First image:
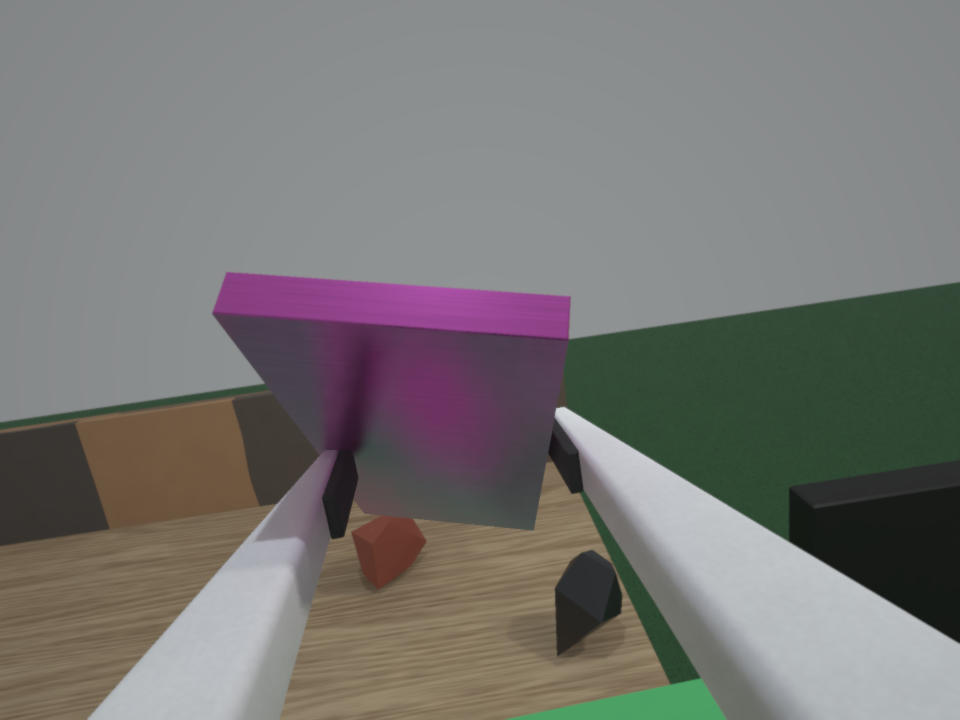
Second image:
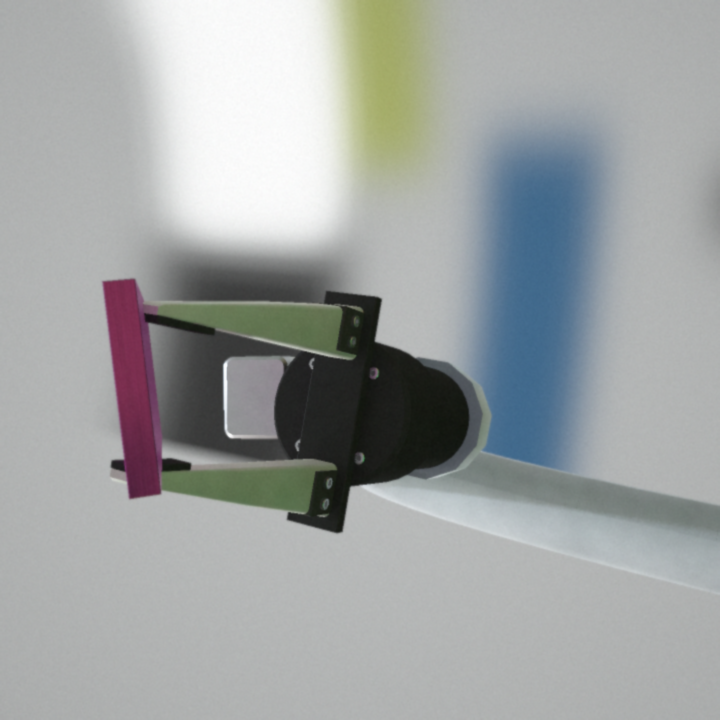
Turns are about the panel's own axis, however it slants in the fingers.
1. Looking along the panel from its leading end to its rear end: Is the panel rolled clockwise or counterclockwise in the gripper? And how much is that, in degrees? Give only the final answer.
Counterclockwise, 16 deg
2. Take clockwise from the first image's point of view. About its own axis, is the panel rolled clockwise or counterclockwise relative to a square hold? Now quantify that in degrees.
Clockwise, 16 deg
